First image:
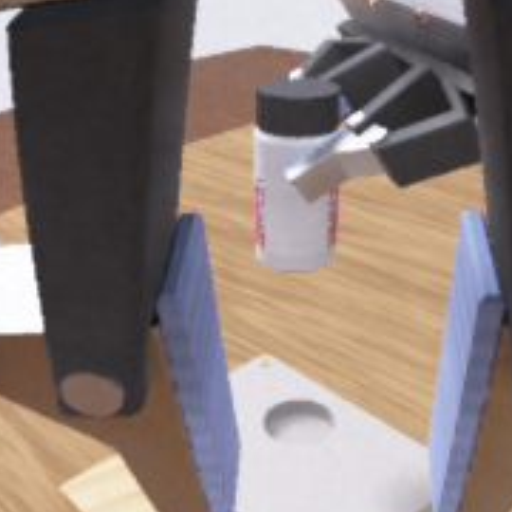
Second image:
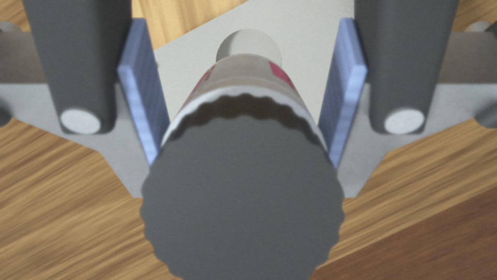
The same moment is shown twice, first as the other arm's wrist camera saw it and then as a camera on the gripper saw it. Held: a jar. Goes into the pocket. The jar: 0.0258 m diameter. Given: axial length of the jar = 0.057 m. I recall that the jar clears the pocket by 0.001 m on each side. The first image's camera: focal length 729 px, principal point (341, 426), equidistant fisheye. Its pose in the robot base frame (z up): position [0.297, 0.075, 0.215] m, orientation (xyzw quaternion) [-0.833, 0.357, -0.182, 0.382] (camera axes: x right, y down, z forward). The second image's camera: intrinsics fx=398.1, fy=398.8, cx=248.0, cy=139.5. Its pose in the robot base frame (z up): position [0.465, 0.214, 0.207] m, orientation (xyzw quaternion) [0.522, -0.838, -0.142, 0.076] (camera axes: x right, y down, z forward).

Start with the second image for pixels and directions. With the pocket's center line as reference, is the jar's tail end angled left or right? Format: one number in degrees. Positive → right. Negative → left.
1.2
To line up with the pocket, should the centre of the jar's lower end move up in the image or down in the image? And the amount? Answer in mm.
0.9 mm up
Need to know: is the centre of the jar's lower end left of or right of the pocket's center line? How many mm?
0.6 mm right
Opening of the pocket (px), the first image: (299, 421)
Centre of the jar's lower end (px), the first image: (296, 257)
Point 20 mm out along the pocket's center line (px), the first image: (298, 379)
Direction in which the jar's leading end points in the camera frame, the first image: [-0.04, 0.75, 0.66]
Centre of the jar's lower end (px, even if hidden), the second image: (245, 104)
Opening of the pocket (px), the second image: (248, 63)
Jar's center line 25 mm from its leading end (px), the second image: (244, 134)
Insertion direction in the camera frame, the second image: [0.02, -0.32, 0.95]
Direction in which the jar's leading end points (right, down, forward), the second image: [0.00, -0.32, 0.95]
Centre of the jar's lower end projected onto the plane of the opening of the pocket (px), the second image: (250, 65)
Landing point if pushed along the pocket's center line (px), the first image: (297, 422)
